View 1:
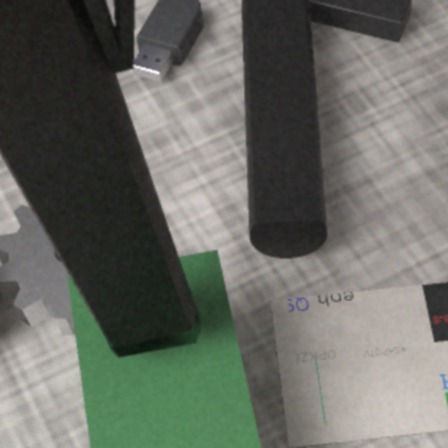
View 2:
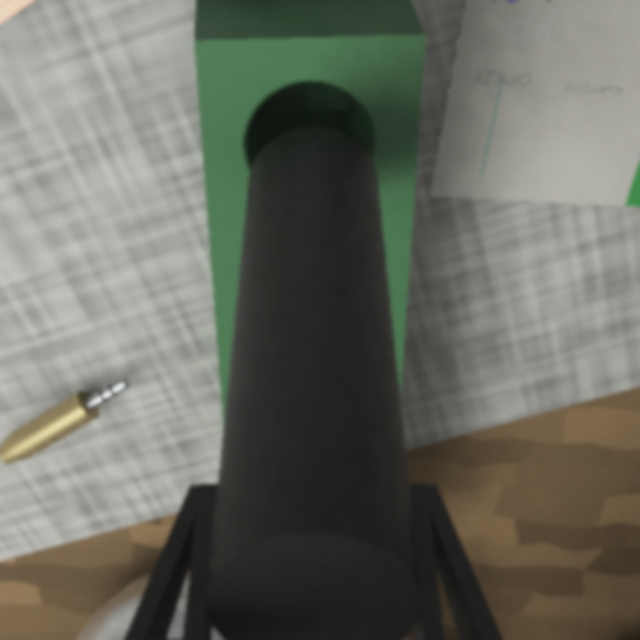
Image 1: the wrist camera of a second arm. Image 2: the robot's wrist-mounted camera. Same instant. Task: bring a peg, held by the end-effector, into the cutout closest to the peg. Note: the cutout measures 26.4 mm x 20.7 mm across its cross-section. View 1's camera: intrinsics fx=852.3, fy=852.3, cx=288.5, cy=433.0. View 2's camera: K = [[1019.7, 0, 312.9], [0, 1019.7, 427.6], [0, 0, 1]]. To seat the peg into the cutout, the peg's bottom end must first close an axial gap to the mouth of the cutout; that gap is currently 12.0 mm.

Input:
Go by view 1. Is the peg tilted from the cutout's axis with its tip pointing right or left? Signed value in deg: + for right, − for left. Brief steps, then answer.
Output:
Tip at [148, 315]
50 mm back along its center line: [95, 199]
If it were straight, that would be at [111, 195]
The difference has a component of 16.7 px left
At about 4.64 px/mm, that's 16.7 / 4.64 = 3.6 mm
Its back end leans asin(3.6 / 50) = 4° that way, so its tip points right
=> 4
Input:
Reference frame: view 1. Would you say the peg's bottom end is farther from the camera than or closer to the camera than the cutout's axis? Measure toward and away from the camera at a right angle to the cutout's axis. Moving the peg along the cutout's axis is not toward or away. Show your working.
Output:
View 1: tip at [148, 315], cutout at [153, 326]
View 2: tip at [313, 188], cutout at [309, 144]
Let g be the gap along the axis, d the offset away from view 1's camera, and s the offset to the right in view 1
s ≈ -0.5 mm
In view 1 it looks 3.2 mm out along the axis: 0.53 g + 0.85 d = 3.2
In view 2 it looks 8.5 mm out along the axis: 0.43 g - 0.9 d + 0.04 s = 8.5
Solving: g = 12.0 mm, d = -3.7 mm
=> closer
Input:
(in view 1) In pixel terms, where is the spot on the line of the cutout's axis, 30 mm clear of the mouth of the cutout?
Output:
[135, 265]
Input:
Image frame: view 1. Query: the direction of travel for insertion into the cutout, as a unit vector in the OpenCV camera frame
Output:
[0.01, 0.40, 0.92]
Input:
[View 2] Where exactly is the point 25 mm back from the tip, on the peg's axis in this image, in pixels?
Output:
[313, 254]
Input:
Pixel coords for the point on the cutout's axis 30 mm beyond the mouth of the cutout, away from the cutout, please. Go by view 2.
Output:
[320, 215]
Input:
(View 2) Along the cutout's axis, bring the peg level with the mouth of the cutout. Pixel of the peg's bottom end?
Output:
[309, 161]
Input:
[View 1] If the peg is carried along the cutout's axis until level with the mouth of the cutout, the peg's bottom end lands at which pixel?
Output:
[155, 337]
